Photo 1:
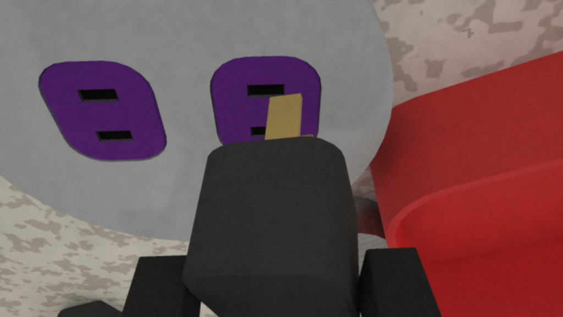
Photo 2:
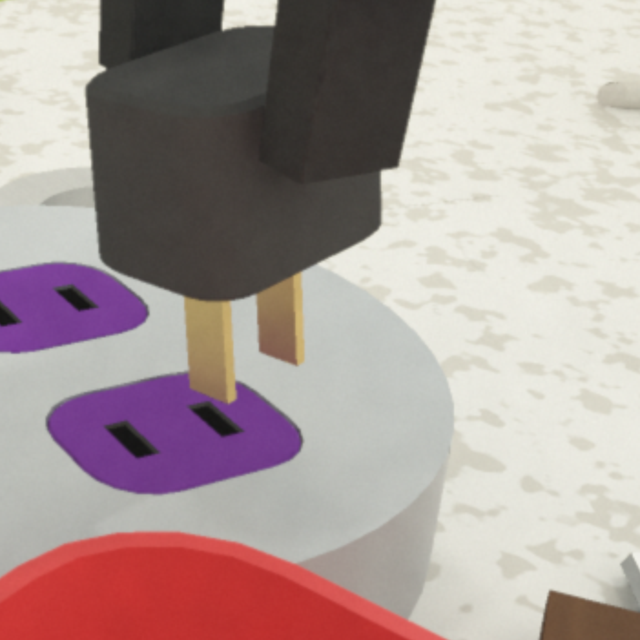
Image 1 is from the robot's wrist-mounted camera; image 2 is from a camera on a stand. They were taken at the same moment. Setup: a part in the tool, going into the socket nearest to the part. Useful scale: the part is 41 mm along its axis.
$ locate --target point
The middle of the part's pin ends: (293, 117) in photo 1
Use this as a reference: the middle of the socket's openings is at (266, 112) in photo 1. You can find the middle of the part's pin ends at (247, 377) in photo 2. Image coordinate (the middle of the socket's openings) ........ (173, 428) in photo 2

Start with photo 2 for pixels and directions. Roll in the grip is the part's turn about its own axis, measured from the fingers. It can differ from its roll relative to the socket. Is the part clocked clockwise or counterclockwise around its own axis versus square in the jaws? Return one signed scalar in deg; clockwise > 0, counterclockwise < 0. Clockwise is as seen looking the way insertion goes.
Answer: -14
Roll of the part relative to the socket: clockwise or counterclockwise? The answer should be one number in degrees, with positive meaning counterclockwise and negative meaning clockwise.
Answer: 13
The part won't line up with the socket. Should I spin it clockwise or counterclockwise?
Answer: Spin it 13° clockwise.
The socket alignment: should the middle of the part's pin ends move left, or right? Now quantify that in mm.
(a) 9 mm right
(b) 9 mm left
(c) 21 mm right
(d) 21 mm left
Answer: b
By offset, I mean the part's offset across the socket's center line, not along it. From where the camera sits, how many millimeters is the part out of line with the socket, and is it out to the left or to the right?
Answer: 9 mm, to the right
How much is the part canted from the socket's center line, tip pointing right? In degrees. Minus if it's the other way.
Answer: 9
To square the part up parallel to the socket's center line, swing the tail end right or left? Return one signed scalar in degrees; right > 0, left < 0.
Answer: 9
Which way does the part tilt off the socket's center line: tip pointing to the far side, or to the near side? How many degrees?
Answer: Near side, 1 deg
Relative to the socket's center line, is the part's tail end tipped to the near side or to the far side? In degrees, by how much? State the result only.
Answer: Far side, 1 deg
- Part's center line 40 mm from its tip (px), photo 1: (278, 307)
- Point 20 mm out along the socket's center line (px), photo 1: (267, 177)
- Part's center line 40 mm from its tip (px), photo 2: (232, 68)
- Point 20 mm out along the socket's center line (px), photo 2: (187, 289)
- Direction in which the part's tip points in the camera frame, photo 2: [0.10, 0.93, 0.36]
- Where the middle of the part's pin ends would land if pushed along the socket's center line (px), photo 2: (240, 440)
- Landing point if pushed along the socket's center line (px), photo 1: (291, 90)
